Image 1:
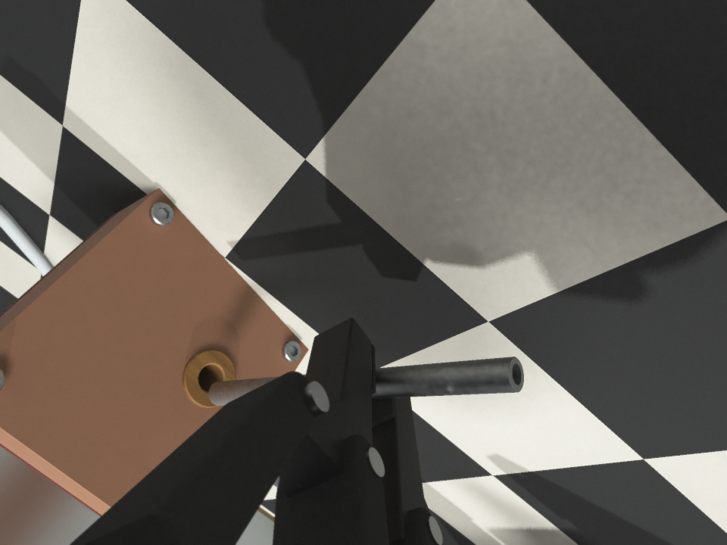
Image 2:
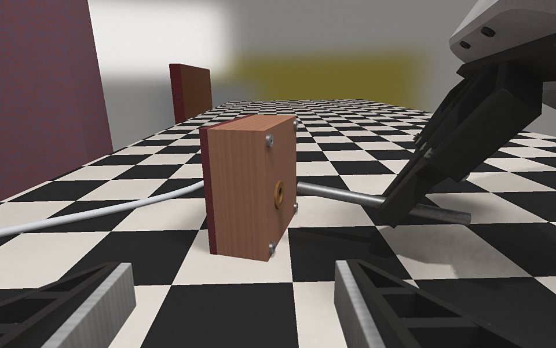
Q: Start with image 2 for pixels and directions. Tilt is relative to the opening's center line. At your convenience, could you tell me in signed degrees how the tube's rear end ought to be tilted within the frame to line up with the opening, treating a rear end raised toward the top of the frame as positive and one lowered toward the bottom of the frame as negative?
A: +6°

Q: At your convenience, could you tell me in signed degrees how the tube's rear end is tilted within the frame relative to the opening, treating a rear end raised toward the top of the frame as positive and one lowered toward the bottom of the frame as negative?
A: -6°

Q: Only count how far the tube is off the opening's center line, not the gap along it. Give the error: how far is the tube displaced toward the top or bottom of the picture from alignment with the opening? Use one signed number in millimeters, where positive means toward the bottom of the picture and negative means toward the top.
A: -5.2 mm

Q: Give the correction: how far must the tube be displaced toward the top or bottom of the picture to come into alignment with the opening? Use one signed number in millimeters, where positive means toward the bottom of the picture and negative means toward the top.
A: +5.2 mm

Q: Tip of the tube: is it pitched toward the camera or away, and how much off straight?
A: Away, 2°

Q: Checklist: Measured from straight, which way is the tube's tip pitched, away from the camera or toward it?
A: The tip is pitched 2° away from the camera.

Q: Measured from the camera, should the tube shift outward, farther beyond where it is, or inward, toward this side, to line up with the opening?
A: Outward

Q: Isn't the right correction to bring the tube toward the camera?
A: No
